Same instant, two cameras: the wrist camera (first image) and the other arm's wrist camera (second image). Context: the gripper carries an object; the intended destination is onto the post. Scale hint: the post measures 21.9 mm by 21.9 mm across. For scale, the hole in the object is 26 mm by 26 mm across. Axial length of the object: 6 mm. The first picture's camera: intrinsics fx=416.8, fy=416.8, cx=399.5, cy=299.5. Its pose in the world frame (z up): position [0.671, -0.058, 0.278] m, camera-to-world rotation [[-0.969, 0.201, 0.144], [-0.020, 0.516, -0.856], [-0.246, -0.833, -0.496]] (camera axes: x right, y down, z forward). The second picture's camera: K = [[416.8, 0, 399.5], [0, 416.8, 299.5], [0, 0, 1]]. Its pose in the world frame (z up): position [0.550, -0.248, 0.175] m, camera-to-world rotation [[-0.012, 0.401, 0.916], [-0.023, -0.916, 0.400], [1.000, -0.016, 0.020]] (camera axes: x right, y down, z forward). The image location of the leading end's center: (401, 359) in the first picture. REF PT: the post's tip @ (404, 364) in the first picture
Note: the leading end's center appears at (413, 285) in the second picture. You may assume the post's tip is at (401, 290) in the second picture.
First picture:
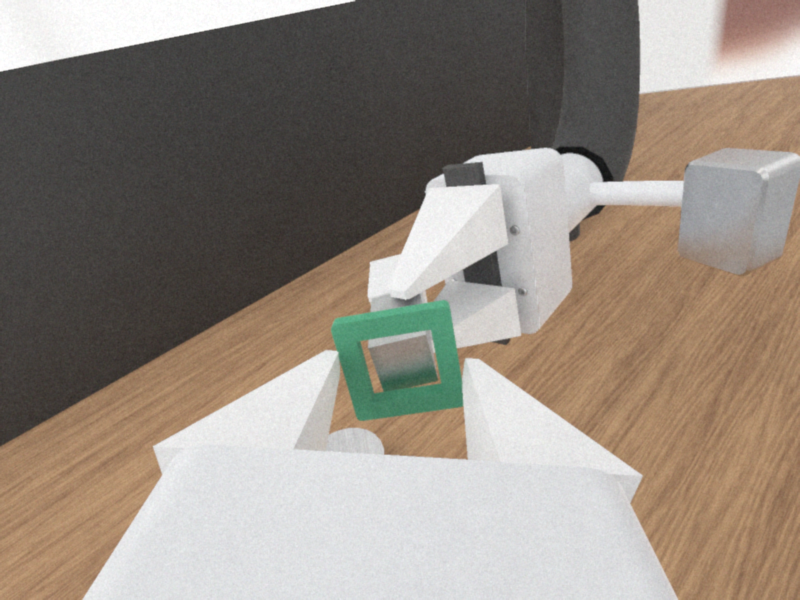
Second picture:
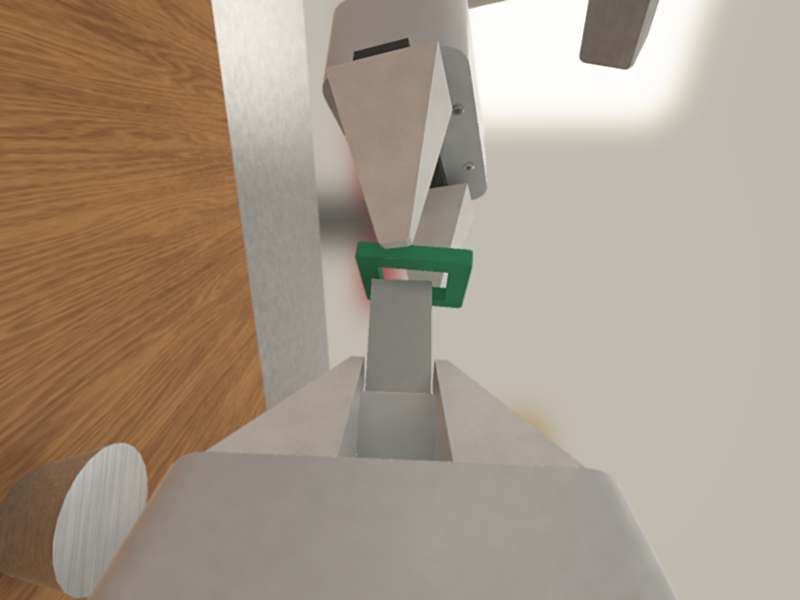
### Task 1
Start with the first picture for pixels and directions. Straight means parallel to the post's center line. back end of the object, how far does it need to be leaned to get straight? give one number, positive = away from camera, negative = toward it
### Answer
+4°
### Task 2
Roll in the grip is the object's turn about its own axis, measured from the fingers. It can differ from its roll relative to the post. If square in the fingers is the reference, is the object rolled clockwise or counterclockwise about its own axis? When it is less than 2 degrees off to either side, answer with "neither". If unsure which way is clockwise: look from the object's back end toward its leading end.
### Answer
counterclockwise
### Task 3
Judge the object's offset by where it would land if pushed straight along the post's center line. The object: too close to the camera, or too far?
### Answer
Too close
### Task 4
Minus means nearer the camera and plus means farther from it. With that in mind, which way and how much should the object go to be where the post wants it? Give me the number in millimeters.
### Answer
+4.6 mm
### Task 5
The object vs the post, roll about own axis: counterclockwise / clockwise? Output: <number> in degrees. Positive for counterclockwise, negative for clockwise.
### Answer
-3
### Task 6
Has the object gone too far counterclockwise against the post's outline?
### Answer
No
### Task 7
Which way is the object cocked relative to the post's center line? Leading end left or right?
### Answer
right
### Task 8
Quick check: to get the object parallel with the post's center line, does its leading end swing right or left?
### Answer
left
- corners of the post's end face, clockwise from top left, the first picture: (368, 348), (425, 334), (438, 381), (384, 393)
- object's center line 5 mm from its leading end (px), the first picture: (400, 366)
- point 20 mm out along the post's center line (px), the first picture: (406, 400)
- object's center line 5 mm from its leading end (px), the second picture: (414, 273)
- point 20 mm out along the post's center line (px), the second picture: (402, 244)
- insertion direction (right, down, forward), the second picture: [-0.03, 0.94, -0.34]
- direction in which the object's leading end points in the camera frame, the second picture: [-0.11, 0.92, -0.38]
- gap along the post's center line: 0.25 cm
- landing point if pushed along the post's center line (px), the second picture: (413, 291)
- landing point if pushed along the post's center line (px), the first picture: (400, 355)
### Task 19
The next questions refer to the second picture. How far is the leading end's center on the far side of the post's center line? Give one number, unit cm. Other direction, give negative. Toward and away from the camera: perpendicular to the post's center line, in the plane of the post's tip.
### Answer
+0.02
